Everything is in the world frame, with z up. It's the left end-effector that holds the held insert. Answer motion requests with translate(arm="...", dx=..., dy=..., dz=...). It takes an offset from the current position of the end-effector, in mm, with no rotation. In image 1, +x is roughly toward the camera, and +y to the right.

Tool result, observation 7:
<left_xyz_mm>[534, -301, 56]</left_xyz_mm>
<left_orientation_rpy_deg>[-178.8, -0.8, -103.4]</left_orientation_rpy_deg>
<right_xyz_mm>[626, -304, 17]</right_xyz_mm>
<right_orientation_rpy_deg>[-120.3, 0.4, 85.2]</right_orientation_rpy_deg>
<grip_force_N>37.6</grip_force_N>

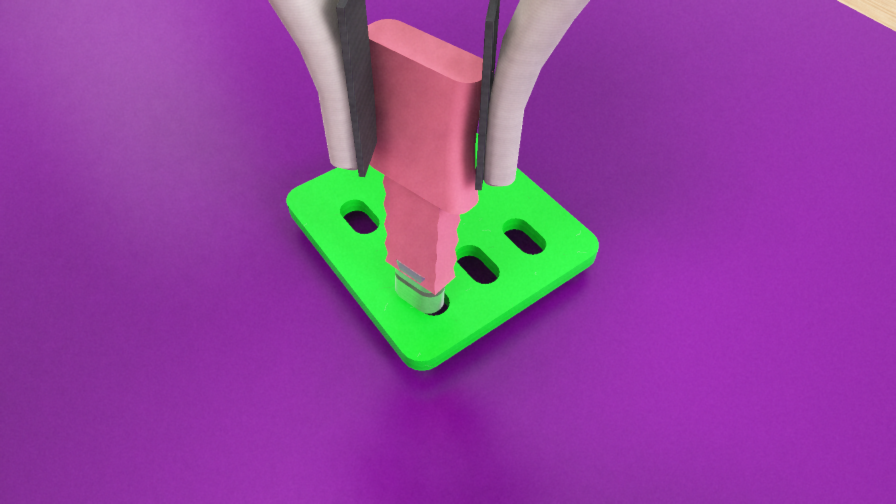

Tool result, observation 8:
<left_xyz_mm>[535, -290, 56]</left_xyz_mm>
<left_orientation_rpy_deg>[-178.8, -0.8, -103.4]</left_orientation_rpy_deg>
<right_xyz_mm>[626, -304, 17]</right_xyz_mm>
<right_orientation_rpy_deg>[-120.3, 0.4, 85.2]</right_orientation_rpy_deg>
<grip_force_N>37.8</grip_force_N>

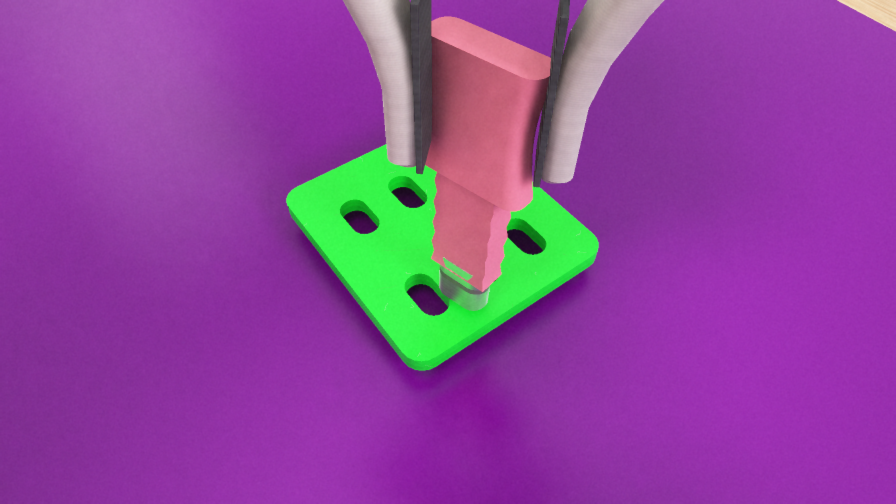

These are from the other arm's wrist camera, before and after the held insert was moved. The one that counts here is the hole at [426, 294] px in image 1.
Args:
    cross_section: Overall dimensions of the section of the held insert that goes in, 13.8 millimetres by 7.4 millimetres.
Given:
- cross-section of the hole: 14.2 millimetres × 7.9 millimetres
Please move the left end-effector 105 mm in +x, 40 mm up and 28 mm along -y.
translate(arm="left", dx=105, dy=-28, dz=40)

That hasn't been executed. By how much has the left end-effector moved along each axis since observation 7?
[1, 11, 0]
